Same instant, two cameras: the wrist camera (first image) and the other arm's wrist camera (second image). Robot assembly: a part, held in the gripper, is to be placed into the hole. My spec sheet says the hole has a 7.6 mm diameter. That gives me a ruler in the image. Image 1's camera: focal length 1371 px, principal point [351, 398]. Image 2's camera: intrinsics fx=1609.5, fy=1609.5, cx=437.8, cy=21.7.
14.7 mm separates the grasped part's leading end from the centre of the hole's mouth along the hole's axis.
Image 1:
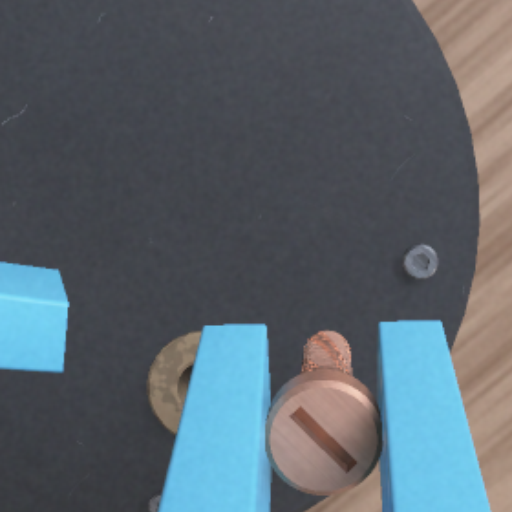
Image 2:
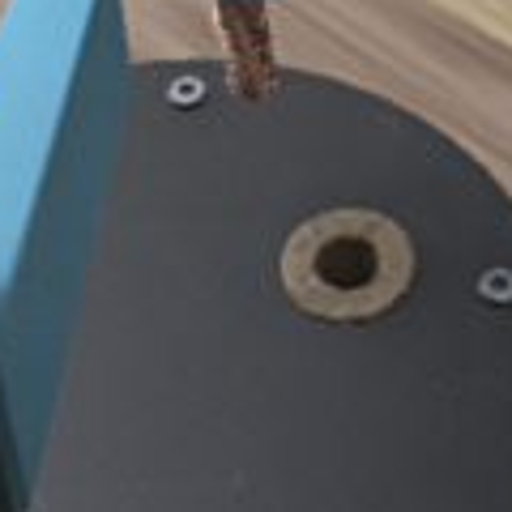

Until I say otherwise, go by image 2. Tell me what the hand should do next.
Swing the part's back end 2.6° right, pivoting on its tip. Shift the part 9.1 mm right and 16.6 mm closer to the camera. Then slide it straight in.
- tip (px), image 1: [327, 352]
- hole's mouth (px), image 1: [204, 389]
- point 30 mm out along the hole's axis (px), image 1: [182, 458]
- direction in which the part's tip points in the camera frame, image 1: [-0.01, -0.23, 0.97]
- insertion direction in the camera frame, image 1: [-0.02, -0.27, 0.96]
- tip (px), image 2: [253, 83]
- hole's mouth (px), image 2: [348, 261]
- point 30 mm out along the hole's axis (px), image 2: [338, 100]
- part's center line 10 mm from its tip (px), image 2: [242, 27]
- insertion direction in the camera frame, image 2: [-0.01, 0.67, 0.74]
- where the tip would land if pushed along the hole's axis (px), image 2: [263, 159]
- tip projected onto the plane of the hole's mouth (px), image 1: [327, 326]

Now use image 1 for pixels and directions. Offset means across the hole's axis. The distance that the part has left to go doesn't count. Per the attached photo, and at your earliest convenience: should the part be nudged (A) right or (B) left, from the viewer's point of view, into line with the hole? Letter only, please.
B

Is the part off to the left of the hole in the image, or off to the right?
It's off to the right.

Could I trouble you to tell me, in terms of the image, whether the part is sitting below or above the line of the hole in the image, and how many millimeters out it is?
Above, 8.7 mm

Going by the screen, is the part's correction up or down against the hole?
The correction is down on the screen.
